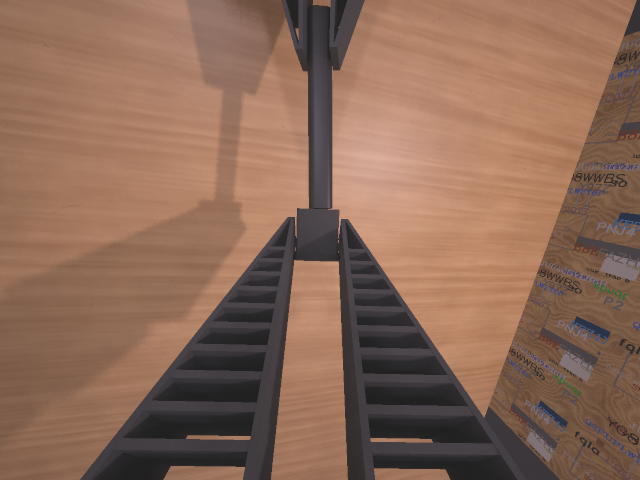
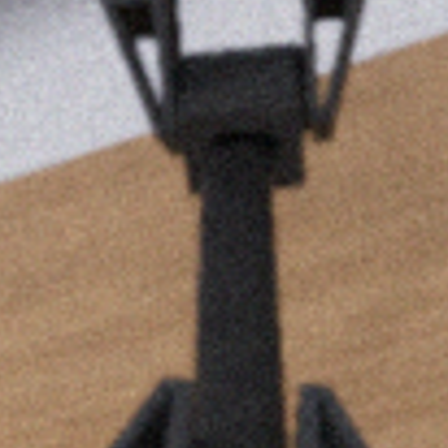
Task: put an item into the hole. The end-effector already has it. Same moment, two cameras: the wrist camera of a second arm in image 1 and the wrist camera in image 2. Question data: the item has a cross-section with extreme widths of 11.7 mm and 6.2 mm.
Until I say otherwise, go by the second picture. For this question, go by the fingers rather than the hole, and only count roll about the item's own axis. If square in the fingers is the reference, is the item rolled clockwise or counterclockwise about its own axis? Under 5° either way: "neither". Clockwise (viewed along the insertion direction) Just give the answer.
counterclockwise
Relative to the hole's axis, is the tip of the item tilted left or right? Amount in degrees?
left, 2°
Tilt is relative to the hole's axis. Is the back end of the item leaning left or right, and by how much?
Right, 2°
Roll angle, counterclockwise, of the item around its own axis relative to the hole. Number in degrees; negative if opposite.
+5
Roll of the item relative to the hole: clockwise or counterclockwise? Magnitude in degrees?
counterclockwise, 5°
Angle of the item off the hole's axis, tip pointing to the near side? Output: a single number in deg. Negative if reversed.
+1
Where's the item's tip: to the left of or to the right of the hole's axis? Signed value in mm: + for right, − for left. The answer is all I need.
-1
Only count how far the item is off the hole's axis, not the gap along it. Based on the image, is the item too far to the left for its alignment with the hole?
Yes
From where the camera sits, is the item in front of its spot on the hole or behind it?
behind
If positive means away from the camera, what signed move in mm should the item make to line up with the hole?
-1 mm
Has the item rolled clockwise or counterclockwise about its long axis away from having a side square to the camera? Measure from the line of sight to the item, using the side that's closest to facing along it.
counterclockwise
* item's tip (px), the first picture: (320, 208)
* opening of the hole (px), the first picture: (318, 209)
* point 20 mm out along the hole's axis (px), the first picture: (319, 167)
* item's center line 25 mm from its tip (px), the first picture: (320, 156)
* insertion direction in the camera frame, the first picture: [-0.03, 0.99, 0.10]
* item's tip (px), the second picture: (236, 162)
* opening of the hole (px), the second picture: (242, 153)
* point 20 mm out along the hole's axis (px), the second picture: (238, 215)
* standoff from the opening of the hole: 0 mm
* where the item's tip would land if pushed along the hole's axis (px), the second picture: (236, 161)
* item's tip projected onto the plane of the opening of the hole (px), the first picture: (320, 209)
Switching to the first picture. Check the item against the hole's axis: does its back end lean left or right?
left
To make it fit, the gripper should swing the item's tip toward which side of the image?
Left
